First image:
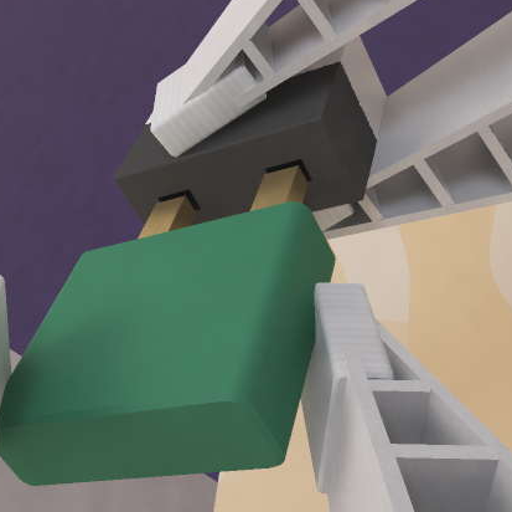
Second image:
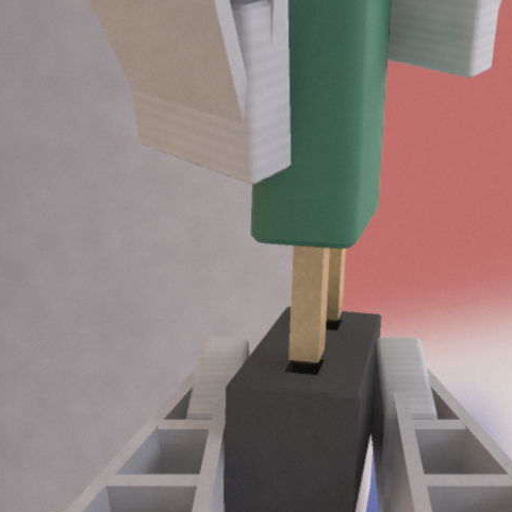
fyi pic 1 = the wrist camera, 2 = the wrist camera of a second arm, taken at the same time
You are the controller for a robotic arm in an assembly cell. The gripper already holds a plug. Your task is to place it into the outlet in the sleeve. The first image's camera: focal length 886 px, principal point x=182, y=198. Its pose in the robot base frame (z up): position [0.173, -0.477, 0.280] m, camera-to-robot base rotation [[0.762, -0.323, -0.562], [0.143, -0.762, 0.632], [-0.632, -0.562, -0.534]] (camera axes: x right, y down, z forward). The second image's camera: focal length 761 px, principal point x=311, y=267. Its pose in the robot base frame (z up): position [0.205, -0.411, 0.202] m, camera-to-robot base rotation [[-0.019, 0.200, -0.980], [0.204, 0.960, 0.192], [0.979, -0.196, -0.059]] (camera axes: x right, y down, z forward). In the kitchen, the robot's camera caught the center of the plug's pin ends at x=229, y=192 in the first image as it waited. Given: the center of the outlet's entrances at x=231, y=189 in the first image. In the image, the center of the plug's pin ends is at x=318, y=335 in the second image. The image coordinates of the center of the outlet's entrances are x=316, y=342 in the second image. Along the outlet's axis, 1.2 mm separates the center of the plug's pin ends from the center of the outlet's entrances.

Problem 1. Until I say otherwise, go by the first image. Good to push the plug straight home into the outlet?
Yes. It's lined up and straight, so slide it straight in.
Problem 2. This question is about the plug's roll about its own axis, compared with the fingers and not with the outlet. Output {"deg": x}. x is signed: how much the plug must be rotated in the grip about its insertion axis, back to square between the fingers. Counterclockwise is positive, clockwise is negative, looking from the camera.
{"deg": -32}
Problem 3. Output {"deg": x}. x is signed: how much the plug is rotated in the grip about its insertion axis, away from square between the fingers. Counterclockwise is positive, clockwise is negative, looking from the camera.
{"deg": 32}
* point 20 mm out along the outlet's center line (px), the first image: x=199, y=265
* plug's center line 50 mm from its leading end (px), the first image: x=131, y=420
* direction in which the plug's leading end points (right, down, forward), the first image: [0.30, -0.60, 0.74]
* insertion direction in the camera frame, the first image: [0.30, -0.60, 0.75]
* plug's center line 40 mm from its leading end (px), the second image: x=332, y=64
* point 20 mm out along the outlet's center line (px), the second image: x=323, y=213
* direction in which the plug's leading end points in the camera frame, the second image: [-0.05, 0.98, 0.20]
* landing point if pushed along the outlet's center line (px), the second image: x=318, y=343
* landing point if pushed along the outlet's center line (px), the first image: x=231, y=188
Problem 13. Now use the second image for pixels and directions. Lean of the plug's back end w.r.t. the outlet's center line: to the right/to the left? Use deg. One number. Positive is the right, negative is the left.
0
